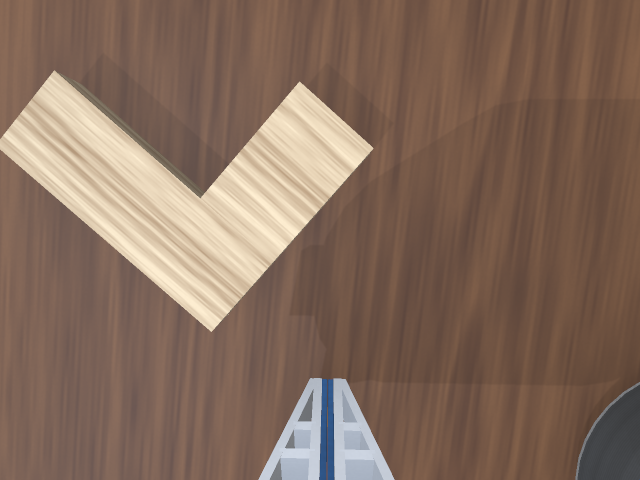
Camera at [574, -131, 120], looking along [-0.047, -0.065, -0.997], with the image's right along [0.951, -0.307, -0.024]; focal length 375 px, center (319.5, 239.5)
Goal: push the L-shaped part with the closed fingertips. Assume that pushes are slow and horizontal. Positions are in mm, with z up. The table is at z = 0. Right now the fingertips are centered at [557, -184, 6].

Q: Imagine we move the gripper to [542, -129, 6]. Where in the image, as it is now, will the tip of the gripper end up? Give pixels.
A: [226, 240]

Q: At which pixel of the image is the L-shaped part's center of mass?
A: [194, 194]

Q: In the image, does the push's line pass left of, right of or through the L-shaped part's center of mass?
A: Through it

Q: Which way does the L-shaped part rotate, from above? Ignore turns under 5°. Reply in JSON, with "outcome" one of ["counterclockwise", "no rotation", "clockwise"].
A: {"outcome": "no rotation"}
